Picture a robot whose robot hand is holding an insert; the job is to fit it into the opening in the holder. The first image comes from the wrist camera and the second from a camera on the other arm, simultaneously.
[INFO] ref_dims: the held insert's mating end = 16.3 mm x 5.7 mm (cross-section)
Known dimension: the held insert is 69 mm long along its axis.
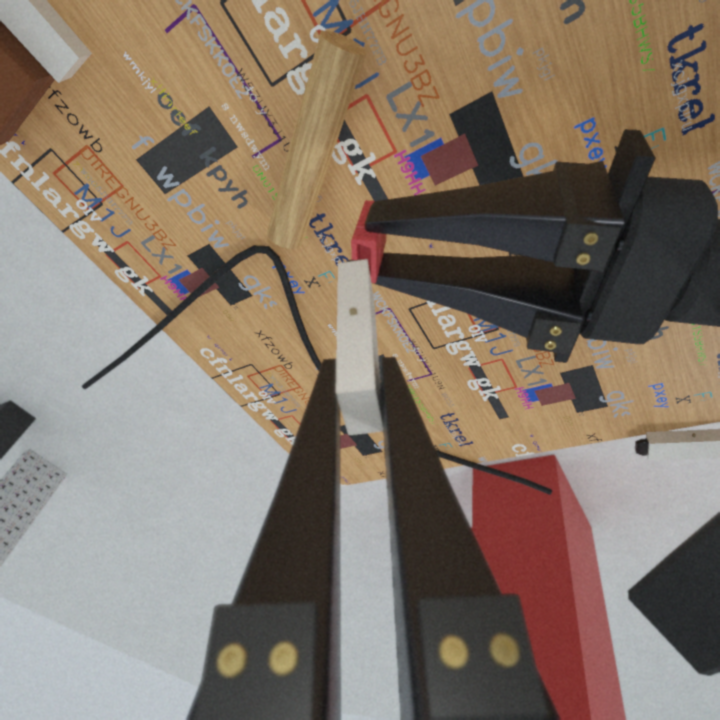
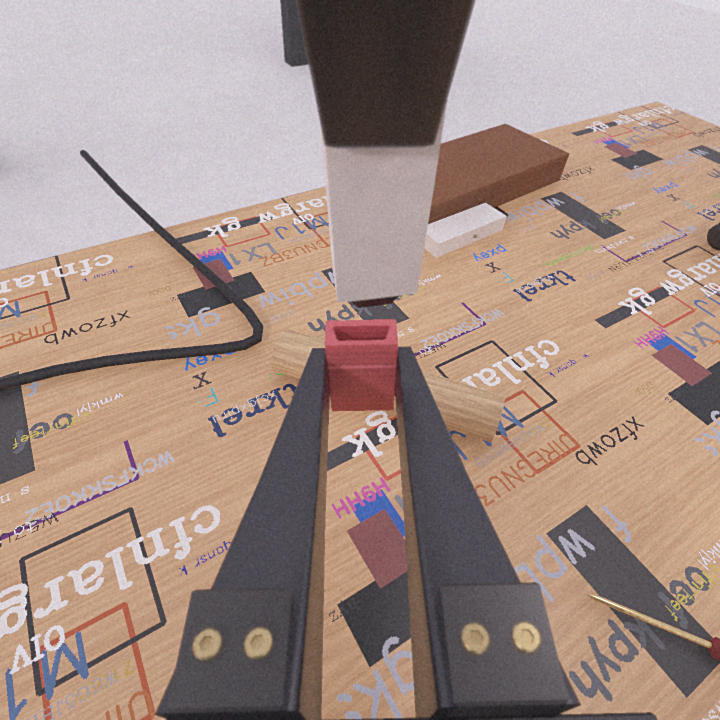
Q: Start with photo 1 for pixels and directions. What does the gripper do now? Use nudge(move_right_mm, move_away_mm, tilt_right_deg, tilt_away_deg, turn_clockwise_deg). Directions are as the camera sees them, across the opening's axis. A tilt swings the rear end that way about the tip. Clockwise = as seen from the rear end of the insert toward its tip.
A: nudge(1.7, 3.2, -11, 3, 7)
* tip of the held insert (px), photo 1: (356, 271)
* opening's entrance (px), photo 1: (363, 262)
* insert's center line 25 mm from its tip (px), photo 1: (357, 313)
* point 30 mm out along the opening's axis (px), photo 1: (349, 309)
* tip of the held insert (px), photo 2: (373, 300)
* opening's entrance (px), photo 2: (361, 332)
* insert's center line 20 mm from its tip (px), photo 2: (375, 247)
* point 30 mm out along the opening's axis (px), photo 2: (359, 243)
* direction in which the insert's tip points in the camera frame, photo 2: [0.00, 0.51, 0.86]
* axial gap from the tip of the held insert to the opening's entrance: 11 mm
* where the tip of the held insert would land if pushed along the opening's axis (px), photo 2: (373, 329)
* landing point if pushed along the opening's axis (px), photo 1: (361, 254)
